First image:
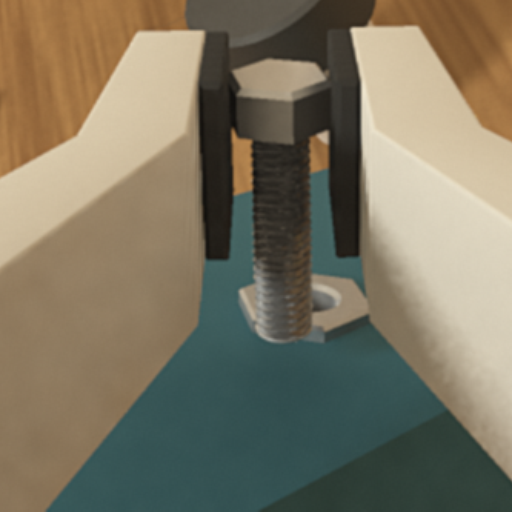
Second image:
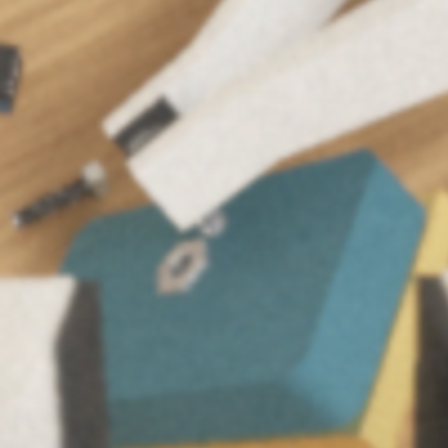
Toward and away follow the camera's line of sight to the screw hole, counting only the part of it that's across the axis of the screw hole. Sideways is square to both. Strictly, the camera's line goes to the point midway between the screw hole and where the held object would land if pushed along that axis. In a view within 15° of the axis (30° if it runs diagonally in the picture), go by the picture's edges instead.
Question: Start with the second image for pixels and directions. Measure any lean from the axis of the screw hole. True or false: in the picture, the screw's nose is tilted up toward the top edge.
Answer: False
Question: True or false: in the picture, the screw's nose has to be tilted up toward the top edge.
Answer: True
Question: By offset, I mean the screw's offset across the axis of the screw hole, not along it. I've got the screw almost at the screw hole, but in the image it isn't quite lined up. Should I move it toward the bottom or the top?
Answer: bottom
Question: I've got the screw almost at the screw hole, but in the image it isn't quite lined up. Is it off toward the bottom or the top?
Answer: top
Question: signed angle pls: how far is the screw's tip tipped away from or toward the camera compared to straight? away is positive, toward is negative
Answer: +3°
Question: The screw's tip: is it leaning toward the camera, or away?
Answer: away
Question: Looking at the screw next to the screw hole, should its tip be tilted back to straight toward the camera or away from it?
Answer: Its tip should be tilted back toward the camera.
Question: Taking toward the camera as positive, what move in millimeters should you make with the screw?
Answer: -4 mm
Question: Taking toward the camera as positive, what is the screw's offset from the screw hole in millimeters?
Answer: 4 mm
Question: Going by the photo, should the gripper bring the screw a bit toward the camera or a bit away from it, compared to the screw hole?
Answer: A bit away from the camera, 4 mm.
